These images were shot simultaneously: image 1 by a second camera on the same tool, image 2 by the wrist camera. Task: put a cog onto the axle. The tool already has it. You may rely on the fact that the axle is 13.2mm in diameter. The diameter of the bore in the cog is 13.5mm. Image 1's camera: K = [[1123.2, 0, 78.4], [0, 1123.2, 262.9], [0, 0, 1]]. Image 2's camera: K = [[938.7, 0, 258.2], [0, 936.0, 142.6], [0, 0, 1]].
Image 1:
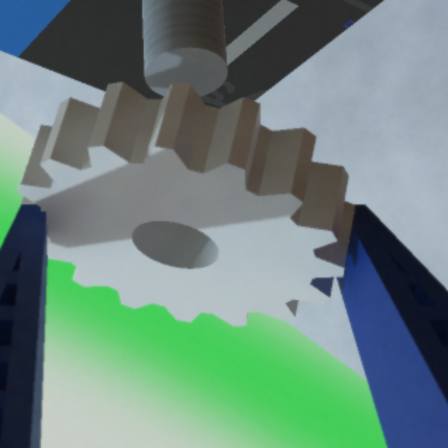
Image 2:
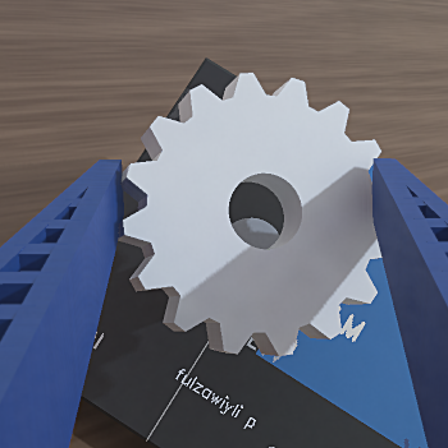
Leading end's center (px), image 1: (190, 185)
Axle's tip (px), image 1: (186, 74)
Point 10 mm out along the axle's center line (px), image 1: (189, 125)
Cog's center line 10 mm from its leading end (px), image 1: (176, 239)
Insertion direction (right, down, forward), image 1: [0.00, -0.88, 0.47]
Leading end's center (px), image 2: (249, 217)
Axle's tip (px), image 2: (250, 249)
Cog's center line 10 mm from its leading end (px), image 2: (264, 211)
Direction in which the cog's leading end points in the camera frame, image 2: [-0.27, 0.18, 0.95]
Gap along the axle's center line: 18 mm
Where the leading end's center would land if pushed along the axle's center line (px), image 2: (249, 226)
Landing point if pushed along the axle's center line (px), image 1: (185, 92)

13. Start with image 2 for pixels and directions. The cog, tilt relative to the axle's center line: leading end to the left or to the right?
Left

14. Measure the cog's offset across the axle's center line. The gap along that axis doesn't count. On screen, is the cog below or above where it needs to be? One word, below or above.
above

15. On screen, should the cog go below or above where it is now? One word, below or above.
below
